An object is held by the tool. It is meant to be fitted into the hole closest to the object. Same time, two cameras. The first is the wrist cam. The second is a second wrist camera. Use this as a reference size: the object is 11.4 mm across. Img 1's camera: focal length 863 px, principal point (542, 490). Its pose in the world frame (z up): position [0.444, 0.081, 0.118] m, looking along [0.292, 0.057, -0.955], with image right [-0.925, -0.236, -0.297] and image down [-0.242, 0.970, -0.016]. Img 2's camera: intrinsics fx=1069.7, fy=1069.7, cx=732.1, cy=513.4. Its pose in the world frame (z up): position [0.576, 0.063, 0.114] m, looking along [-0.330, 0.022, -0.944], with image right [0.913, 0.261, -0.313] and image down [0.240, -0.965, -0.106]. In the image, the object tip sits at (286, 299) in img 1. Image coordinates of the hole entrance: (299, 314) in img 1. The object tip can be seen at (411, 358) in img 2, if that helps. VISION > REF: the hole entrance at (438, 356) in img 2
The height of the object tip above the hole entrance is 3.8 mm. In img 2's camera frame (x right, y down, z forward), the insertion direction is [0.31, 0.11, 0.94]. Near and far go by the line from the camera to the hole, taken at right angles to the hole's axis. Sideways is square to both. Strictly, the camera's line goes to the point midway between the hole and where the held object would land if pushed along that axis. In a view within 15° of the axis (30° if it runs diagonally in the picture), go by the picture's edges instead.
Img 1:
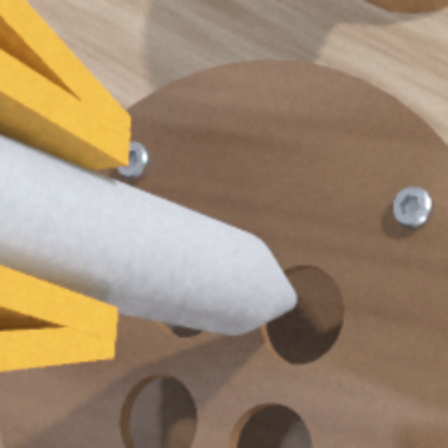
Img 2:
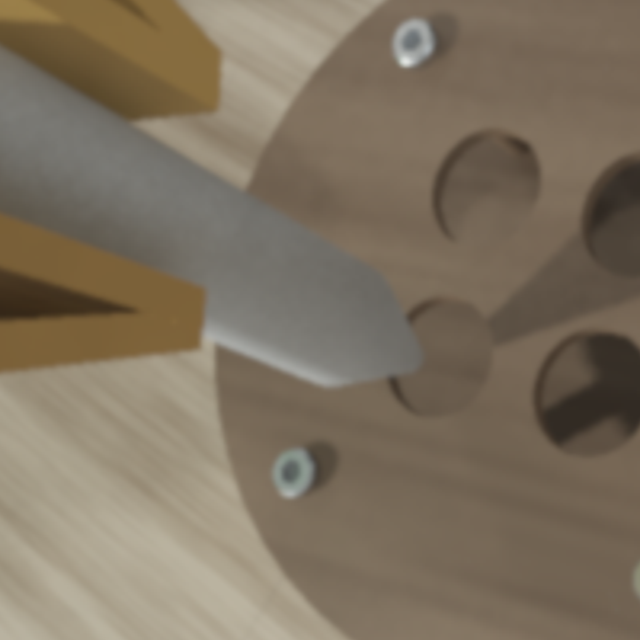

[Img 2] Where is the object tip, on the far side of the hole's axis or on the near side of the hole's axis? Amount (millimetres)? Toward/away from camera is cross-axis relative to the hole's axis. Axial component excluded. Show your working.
Img 2: leading end at (411, 358), hole at (438, 356)
Img 1: leading end at (286, 299), hole at (299, 314)
Let g be the gap along the axis, d the offset away from img 2's camera, and s the offset downward in img 2
s ≈ 1.2 mm
In img 2 it looks 2.3 mm out along the axis: 0.59 g + 0.8 d - 0.01 s = 2.3
In img 1 it looks 2.1 mm out along the axis: 0.57 g - 0.82 d - 0.01 s = 2.1
Solving: g = 3.8 mm, d = 0.1 mm
=> far side, 0.1 mm
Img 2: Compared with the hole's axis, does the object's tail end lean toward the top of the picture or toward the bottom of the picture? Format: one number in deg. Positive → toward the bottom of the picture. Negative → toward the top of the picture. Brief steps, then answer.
Leading end at (411, 358)
30 mm back along its center line: (159, 232)
If it were straight, that would be at (160, 256)
The difference has a component of 20.9 px toward the top of the picture
At about 13.98 px/mm, that's 20.9 / 13.98 = 1.5 mm
Its tail end leans asin(1.5 / 30) = 3° that way, so its leading end points toward the bottom of the picture
=> -3
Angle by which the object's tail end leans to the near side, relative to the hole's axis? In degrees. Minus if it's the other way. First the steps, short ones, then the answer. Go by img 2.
If it were straight, the object would be seen about 38° from end-on
It's seen about 40° from end-on
Its tail end leans 40 - 38 = 2° to the far side, so its leading end points to the near side
=> -2
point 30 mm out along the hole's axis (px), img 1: (117, 247)
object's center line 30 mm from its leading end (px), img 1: (93, 241)
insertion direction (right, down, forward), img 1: [0.30, 0.02, 0.95]
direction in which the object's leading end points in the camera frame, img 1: [0.29, -0.04, 0.96]
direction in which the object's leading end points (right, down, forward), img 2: [0.32, 0.16, 0.93]
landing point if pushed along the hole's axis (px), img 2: (433, 367)
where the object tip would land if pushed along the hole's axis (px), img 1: (303, 305)
